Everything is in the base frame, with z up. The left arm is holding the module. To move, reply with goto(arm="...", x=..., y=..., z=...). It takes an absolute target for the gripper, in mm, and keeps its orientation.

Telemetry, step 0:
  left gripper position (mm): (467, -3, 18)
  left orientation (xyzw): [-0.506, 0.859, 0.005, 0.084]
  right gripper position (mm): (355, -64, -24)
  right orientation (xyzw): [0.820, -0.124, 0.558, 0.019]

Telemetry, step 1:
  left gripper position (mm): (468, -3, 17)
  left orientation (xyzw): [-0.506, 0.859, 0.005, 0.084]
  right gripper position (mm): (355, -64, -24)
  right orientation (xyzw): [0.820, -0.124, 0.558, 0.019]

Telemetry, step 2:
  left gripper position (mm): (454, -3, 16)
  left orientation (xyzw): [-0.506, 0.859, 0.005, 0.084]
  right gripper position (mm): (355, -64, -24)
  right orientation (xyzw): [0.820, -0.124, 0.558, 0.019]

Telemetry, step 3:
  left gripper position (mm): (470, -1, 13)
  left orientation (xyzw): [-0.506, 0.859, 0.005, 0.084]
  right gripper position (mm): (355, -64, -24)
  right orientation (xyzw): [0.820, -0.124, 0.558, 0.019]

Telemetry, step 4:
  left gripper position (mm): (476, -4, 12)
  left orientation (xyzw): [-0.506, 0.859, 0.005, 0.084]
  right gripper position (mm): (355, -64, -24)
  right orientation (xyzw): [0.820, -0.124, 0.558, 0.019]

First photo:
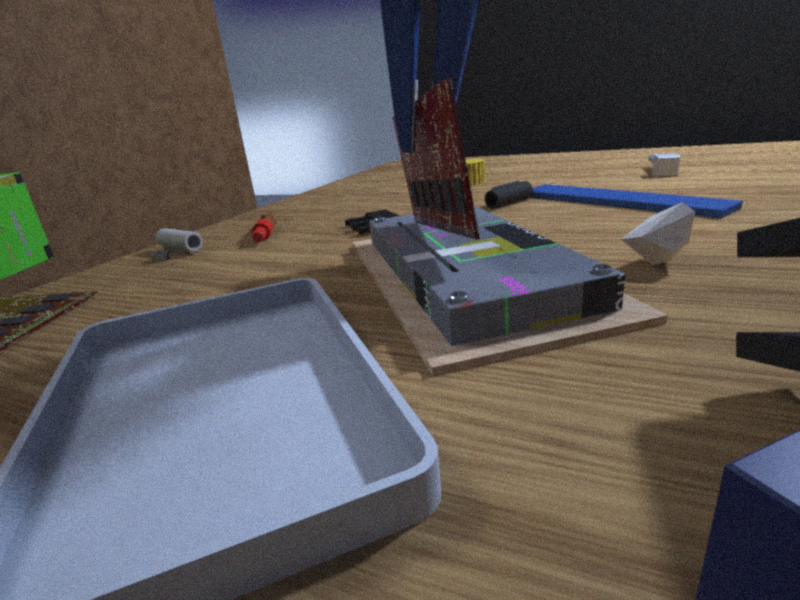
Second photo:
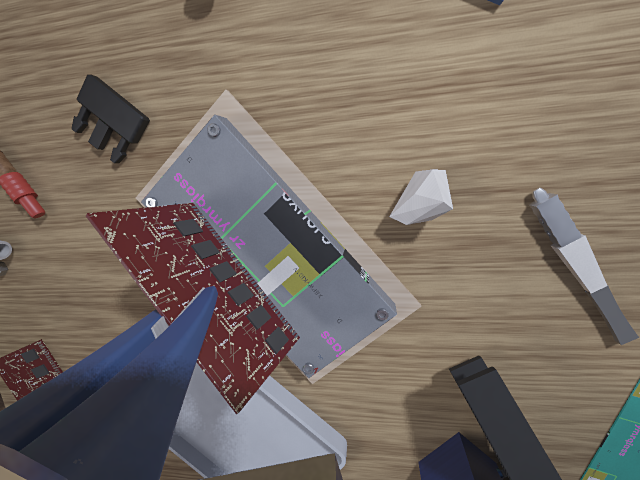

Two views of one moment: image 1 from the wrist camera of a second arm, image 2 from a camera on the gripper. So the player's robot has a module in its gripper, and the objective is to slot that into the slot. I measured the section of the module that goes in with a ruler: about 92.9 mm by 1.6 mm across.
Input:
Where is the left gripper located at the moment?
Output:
(476, -4, 12)
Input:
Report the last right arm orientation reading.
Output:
[0.820, -0.124, 0.558, 0.019]
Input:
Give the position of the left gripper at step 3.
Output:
(470, -1, 13)
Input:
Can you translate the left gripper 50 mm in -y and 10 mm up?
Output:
goto(arm="left", x=476, y=-54, z=22)
